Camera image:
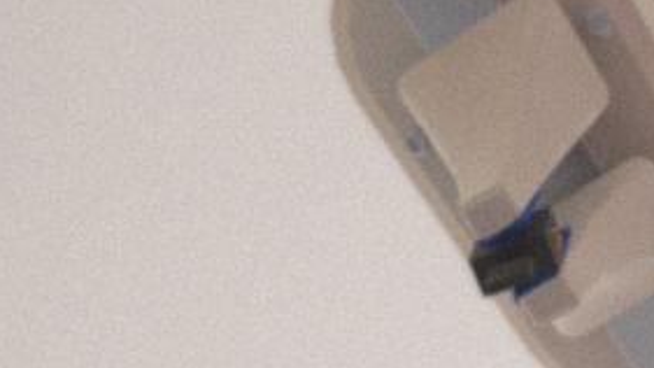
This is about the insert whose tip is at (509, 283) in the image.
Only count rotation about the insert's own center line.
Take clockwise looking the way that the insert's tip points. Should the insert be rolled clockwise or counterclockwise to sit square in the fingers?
Clockwise

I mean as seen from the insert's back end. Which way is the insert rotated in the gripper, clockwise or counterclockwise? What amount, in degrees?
Counterclockwise, 11°

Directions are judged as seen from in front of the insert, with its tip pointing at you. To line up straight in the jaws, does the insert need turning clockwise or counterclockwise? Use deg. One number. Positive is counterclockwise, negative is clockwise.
11

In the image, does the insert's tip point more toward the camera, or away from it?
Toward
